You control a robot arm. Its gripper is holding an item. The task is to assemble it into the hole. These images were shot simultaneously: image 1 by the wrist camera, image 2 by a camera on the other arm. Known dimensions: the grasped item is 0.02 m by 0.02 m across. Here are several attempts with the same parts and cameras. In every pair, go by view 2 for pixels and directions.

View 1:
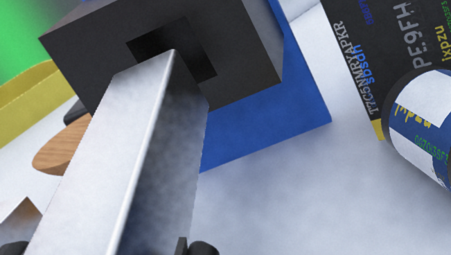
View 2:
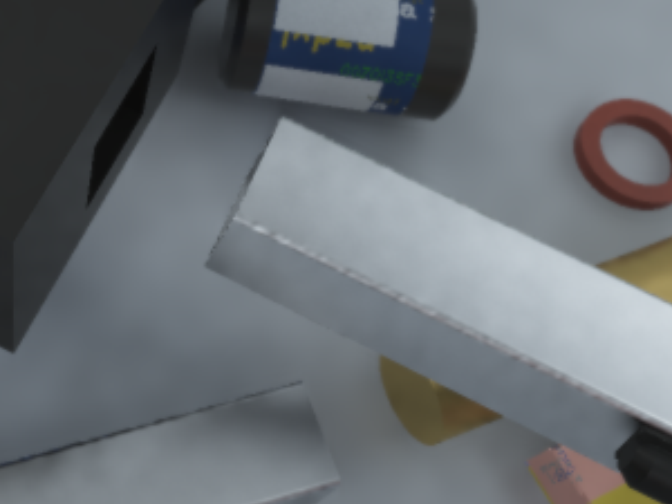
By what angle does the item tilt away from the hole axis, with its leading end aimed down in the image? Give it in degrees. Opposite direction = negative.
0
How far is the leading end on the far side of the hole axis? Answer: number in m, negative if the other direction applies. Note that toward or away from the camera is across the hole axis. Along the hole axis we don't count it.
0.0018
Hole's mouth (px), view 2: [120, 129]

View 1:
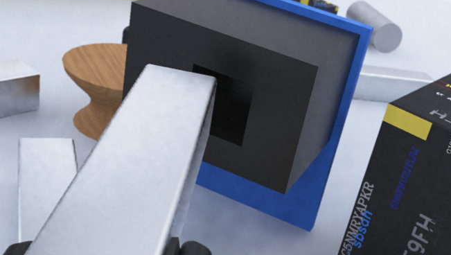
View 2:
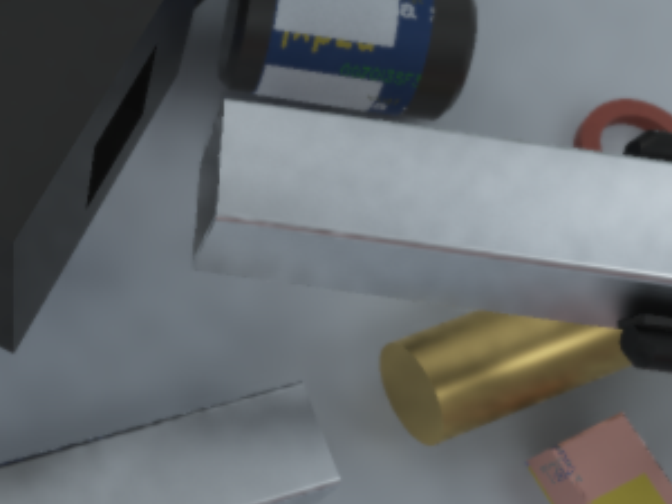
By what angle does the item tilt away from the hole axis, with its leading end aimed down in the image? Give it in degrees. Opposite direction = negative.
18
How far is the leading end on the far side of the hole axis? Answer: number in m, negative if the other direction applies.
-0.0063
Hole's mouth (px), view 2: [120, 129]

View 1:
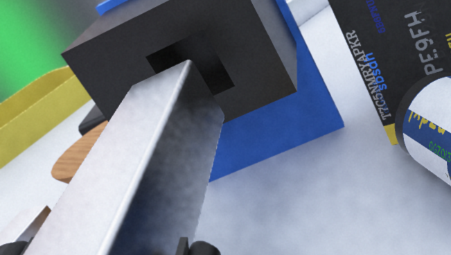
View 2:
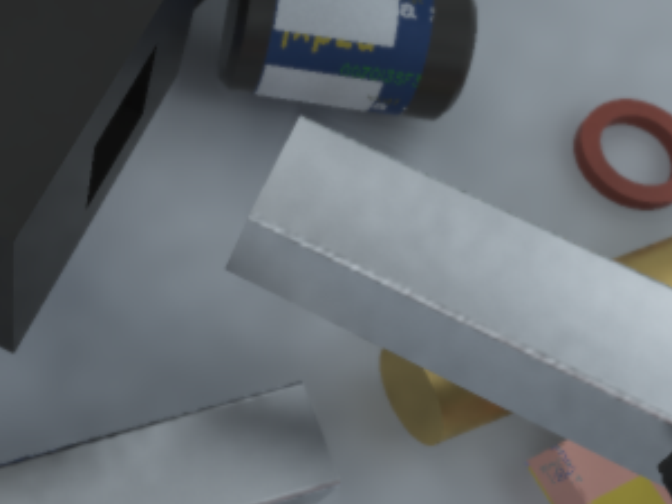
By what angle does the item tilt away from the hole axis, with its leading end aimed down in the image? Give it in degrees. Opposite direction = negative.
0
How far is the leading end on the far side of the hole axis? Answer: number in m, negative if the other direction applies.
0.0002
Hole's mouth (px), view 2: [120, 129]

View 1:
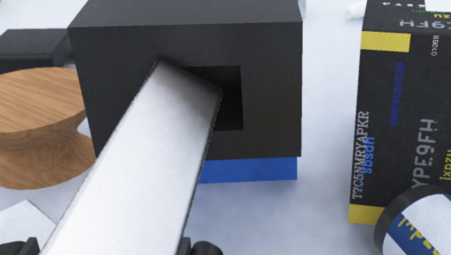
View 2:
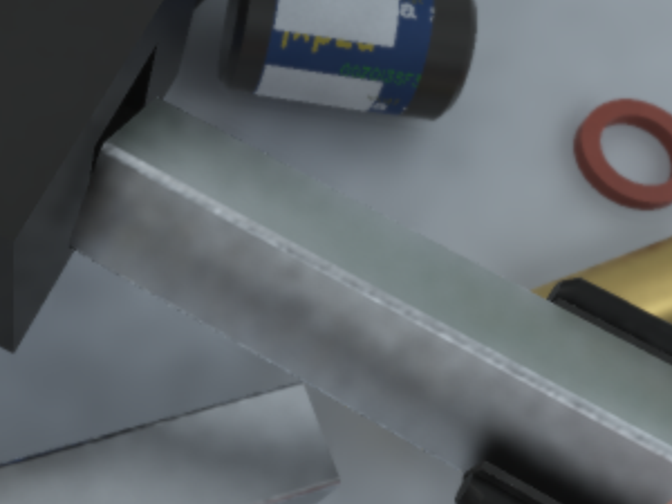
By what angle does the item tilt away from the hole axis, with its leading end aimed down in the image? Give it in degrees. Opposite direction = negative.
-3
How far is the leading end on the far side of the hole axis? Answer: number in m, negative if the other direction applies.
-0.0042
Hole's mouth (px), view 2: [120, 129]

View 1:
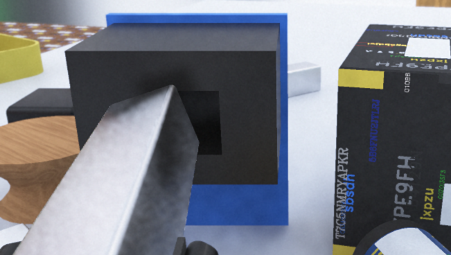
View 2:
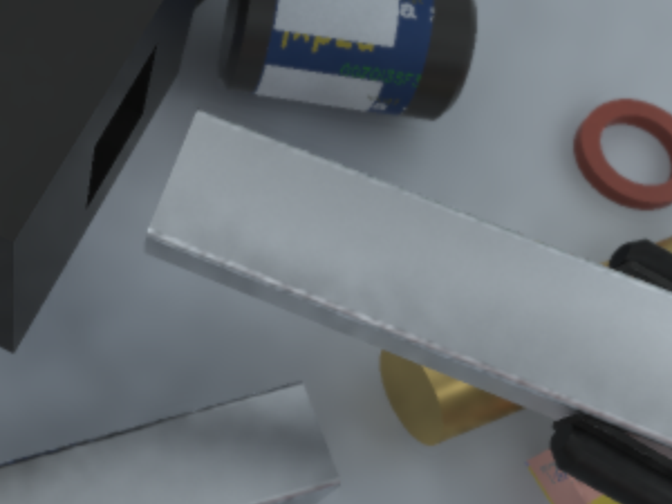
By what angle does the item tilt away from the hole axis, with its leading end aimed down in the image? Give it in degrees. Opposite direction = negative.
4
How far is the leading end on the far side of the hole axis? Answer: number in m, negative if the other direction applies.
-0.0062
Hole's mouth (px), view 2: [120, 129]
